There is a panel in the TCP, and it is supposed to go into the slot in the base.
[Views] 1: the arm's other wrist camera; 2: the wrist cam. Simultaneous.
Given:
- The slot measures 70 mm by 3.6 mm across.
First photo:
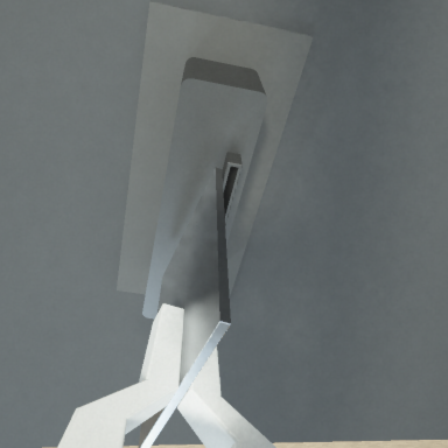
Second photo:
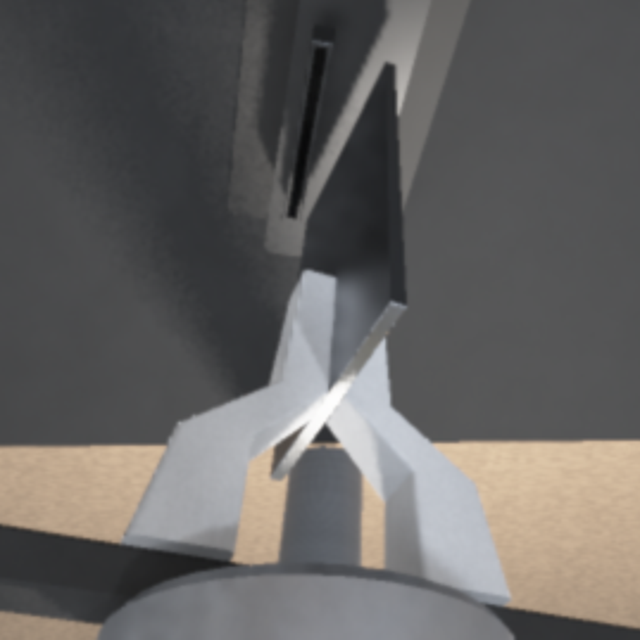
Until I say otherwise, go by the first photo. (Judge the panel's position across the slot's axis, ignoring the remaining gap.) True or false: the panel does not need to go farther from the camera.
False
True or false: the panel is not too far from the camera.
True
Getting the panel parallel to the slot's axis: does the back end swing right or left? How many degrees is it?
0°
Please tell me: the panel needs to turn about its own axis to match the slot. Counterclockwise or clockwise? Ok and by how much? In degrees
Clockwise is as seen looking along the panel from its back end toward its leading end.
counterclockwise, 11°
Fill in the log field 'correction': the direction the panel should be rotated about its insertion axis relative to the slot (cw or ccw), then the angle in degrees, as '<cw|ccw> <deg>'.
ccw 11
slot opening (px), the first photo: (217, 229)
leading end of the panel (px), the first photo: (189, 227)
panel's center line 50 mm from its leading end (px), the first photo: (183, 315)
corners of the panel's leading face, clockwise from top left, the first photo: (215, 166), (222, 169), (168, 278), (162, 276)
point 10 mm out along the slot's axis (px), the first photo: (218, 243)
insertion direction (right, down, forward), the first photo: [0.00, -0.49, 0.87]
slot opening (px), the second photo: (305, 141)
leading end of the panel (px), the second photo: (346, 149)
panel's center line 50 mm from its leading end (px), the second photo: (337, 283)
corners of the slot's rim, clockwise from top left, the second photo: (315, 46), (327, 48), (296, 219), (286, 217)
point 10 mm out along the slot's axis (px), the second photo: (301, 162)
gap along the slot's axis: 1.1 mm
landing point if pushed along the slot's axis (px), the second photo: (347, 147)
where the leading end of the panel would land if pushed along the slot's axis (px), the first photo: (189, 226)
